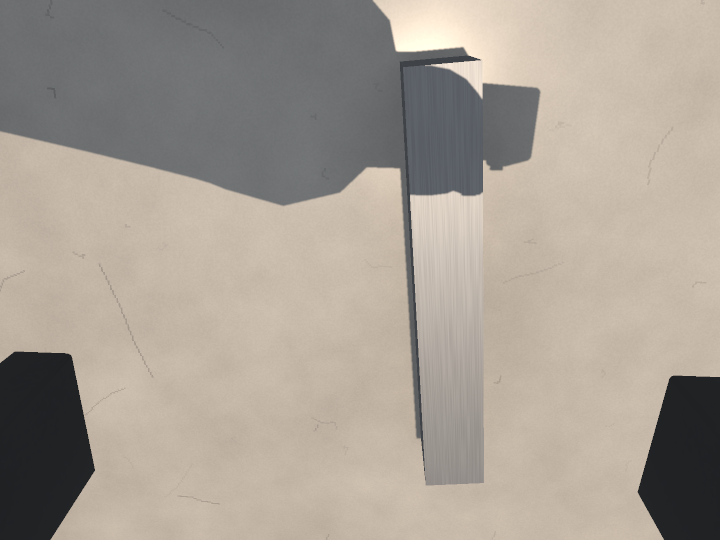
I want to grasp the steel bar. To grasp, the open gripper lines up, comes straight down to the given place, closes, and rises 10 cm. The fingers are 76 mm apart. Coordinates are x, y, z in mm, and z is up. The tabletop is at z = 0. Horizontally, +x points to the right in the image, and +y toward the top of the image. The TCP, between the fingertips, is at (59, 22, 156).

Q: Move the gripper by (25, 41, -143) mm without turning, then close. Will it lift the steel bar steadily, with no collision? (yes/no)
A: no

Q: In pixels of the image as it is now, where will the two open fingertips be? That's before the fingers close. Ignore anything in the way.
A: (335, 49) and (563, 55)

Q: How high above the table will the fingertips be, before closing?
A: 13 mm
